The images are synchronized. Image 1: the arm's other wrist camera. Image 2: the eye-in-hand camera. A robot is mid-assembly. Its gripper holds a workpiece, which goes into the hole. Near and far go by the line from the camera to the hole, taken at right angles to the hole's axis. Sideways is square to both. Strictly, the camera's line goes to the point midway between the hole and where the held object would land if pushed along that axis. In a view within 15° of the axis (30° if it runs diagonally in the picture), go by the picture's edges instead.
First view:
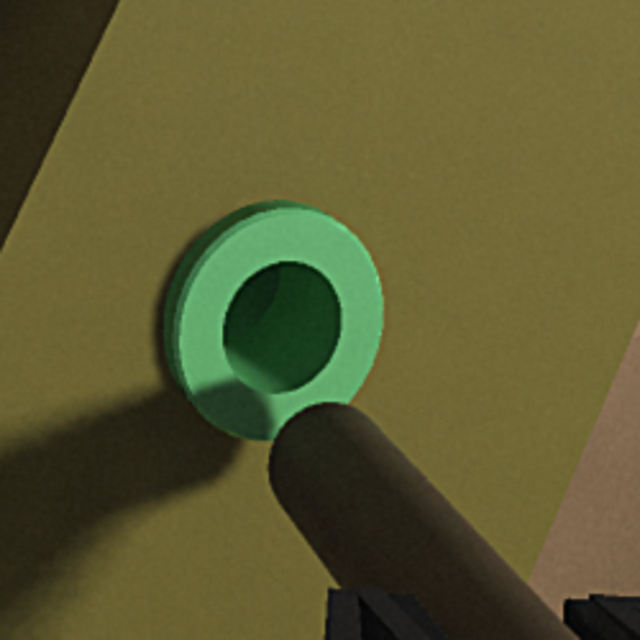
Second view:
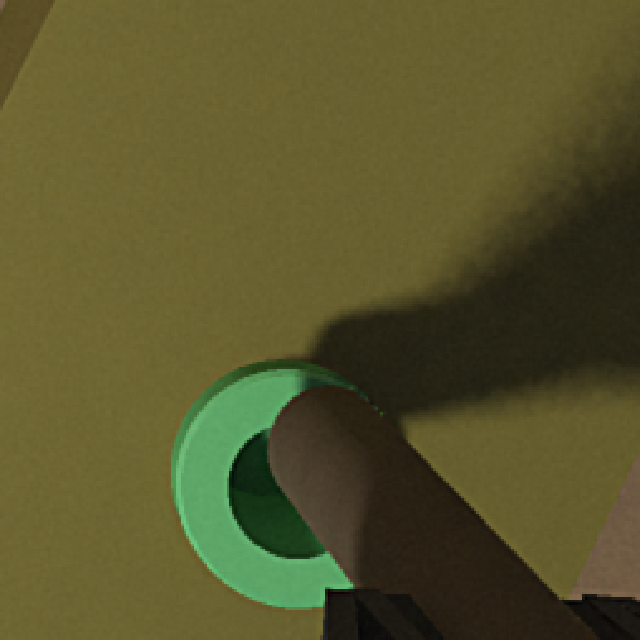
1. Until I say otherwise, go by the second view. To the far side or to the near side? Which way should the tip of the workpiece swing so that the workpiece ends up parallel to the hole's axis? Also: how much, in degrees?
Far side, 5°
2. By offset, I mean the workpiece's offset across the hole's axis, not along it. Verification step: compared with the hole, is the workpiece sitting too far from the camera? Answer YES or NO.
NO
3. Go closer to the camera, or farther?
Farther.
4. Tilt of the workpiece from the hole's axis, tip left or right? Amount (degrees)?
Left, 5°
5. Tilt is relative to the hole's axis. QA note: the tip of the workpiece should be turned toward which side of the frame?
Right
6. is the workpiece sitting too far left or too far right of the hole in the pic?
too far right
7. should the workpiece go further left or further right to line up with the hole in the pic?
further left
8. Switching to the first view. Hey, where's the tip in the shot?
x=328, y=464
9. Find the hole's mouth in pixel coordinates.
x=283, y=327
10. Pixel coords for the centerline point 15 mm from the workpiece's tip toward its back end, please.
x=436, y=595
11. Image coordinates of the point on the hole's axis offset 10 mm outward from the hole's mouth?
x=355, y=392
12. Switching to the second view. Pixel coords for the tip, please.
x=326, y=447
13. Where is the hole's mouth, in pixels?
x=294, y=491
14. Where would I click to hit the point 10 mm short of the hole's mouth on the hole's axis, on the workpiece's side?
x=338, y=565
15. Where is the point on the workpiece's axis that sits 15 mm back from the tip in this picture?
x=433, y=572
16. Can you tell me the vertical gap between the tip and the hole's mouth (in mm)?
7 mm
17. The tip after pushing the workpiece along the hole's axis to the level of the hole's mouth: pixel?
x=296, y=402
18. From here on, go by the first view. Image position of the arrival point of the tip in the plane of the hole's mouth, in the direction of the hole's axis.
x=278, y=414
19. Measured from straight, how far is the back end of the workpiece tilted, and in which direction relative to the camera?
7°, toward the camera
